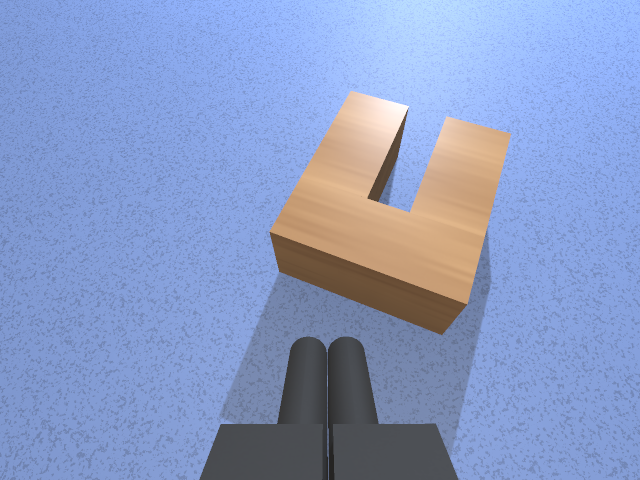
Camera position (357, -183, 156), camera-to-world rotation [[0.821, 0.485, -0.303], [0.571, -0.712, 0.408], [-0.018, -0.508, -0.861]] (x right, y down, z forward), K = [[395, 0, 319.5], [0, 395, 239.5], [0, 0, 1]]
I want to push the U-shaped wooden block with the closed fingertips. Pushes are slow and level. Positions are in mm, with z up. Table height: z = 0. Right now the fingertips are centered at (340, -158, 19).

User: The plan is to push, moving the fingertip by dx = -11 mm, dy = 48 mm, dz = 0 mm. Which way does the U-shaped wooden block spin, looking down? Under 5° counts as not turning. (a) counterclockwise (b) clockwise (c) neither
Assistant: c

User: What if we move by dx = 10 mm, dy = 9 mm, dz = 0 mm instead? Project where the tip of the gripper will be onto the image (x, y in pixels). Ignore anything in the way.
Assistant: (366, 362)
